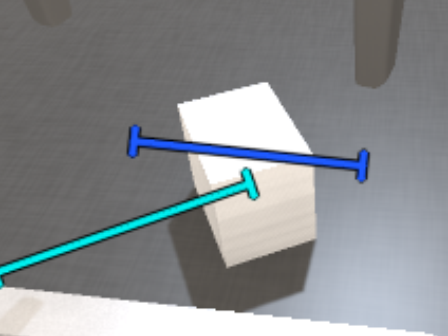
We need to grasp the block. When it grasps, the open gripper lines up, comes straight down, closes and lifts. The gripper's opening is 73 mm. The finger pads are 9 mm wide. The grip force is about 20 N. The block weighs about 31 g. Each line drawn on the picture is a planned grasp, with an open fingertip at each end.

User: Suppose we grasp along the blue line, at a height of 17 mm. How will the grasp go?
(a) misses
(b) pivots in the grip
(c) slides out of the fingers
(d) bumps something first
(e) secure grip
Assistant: e
